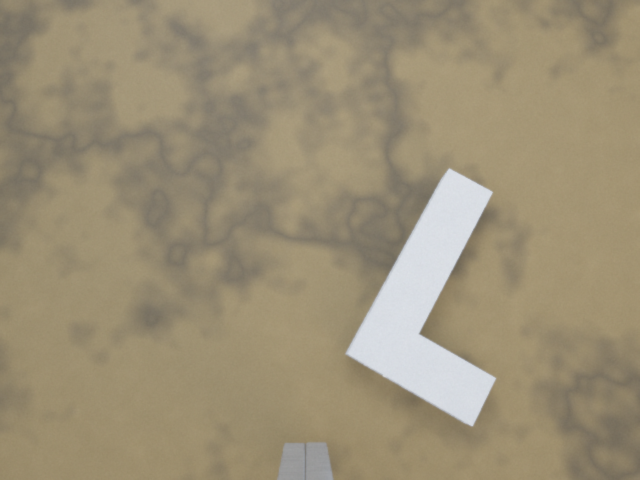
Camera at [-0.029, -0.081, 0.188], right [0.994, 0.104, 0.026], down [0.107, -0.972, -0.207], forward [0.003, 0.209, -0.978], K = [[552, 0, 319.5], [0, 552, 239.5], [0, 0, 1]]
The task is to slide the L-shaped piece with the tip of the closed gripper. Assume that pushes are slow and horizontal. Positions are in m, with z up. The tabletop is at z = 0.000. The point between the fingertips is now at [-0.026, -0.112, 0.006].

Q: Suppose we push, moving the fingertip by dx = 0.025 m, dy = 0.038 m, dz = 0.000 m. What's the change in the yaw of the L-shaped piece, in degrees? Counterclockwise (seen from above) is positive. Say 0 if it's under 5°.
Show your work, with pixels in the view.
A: The push goes from [305, 460] to [393, 345].
In the view, it goes mostly up.
The center of mass is at [425, 301].
The push's line passes through the center of mass.
Pushing up, through the center of mass, slides it with almost no turn.
Answer: 0

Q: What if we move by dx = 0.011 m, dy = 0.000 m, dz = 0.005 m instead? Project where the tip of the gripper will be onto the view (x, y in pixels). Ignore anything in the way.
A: [341, 467]
